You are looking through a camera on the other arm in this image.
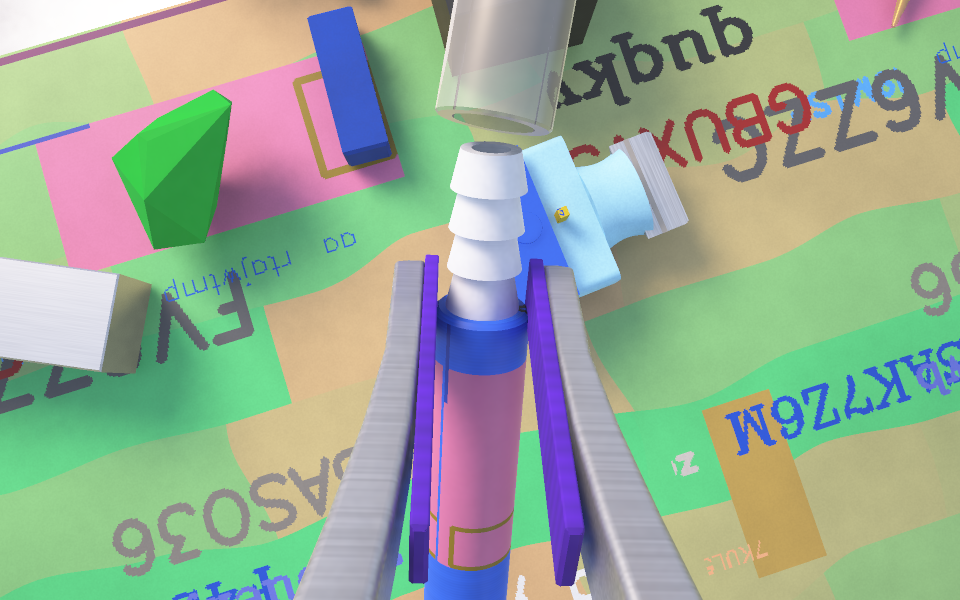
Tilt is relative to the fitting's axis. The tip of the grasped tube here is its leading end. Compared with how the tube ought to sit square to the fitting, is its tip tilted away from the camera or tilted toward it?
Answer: Toward it

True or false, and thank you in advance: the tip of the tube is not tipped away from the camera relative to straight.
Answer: True

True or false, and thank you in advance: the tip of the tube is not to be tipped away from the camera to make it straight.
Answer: False

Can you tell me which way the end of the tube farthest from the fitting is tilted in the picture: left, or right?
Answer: Right
